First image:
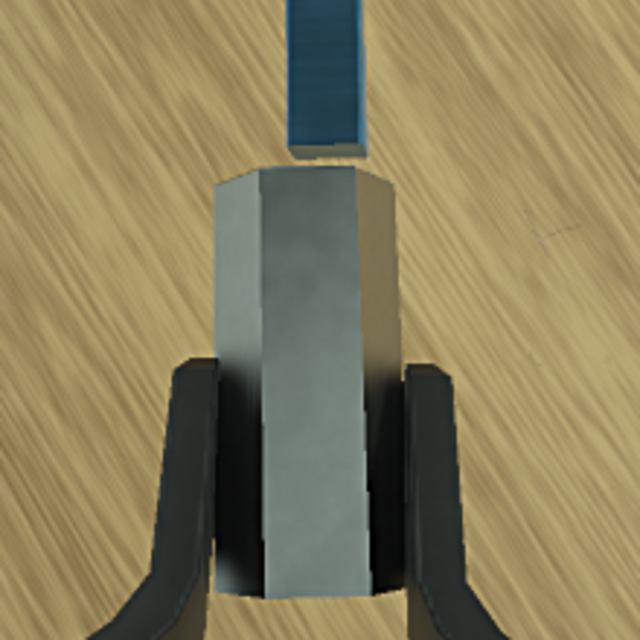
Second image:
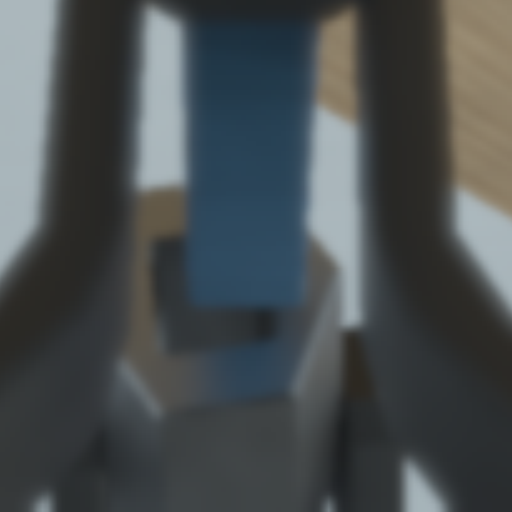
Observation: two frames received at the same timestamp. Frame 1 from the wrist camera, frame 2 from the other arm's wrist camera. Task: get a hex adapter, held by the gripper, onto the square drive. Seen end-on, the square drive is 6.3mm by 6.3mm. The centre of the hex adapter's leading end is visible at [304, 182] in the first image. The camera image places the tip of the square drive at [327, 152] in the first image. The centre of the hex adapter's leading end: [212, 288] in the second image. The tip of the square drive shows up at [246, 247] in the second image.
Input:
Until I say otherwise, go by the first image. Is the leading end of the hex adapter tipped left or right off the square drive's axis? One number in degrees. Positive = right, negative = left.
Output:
-1

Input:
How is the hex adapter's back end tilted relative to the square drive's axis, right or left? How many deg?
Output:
1° right

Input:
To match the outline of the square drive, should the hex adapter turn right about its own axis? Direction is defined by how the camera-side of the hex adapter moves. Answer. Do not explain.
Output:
no

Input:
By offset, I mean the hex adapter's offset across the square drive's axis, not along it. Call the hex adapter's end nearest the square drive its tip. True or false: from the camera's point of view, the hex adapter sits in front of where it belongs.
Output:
True

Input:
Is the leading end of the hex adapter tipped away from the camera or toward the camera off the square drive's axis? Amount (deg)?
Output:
3° away

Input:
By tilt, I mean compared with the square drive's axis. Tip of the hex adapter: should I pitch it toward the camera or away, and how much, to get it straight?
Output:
Toward, 3°
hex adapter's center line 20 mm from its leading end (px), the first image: [310, 437]
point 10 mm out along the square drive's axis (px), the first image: [329, 273]
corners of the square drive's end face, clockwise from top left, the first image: [285, 146], [363, 143], [368, 157], [294, 159]
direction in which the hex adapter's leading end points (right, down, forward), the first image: [-0.02, -0.95, 0.32]
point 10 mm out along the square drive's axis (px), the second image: [245, 317]
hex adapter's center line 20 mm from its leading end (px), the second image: [220, 430]
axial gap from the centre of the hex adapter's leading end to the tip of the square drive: 0.27 cm
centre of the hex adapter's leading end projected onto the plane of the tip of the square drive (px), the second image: [212, 268]
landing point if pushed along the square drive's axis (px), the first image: [303, 150]
